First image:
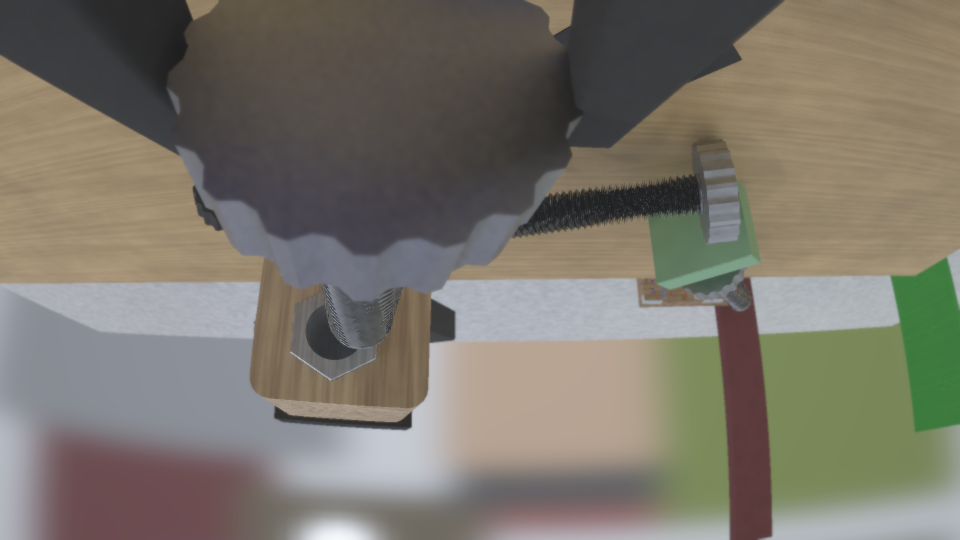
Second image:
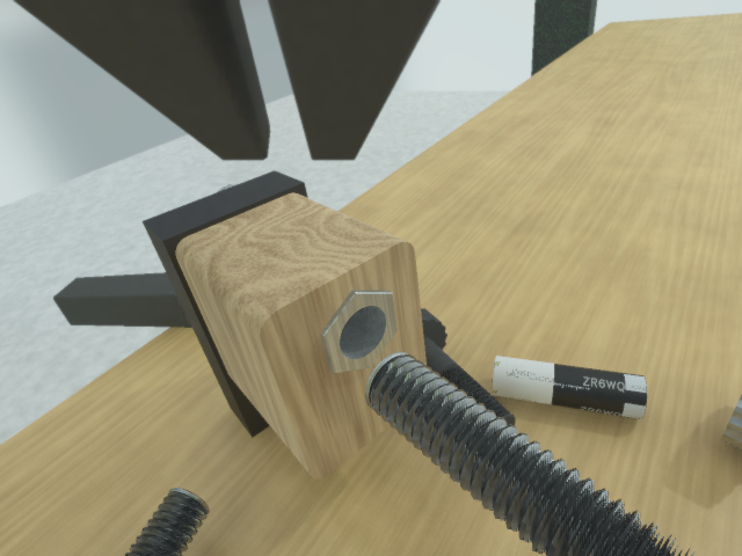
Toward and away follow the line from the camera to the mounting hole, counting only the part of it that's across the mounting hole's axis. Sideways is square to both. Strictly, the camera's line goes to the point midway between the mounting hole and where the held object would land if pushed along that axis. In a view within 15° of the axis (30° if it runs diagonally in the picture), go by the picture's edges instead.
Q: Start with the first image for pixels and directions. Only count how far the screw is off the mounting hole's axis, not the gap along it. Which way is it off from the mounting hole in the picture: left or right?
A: Right
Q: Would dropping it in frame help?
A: No
